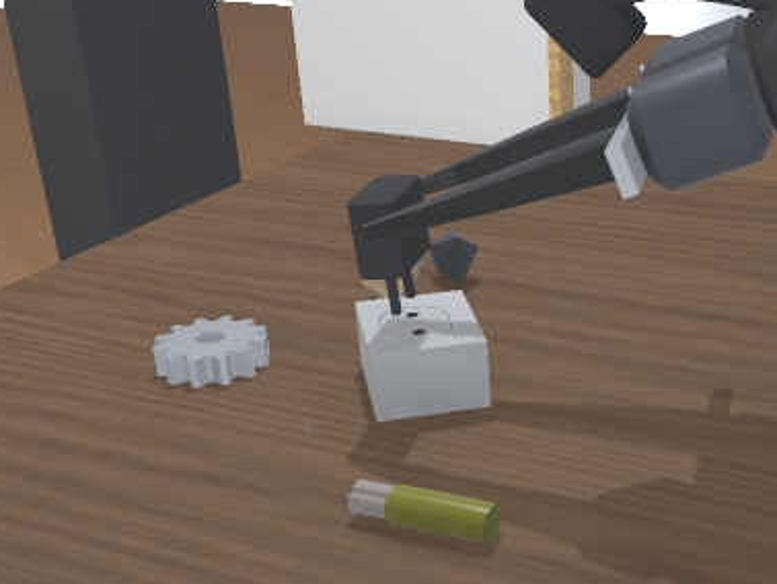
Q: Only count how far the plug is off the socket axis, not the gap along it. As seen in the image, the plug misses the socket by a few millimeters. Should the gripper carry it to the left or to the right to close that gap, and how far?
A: To the right, 4.1 mm

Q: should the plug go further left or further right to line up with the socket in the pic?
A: further right

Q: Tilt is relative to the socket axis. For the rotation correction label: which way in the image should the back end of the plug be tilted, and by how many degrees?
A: Right, 4°

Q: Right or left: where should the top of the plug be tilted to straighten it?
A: right

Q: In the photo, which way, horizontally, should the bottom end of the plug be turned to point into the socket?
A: Left

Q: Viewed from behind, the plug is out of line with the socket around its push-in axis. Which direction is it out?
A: Clockwise

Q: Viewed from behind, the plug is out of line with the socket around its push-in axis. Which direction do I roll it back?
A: Counterclockwise
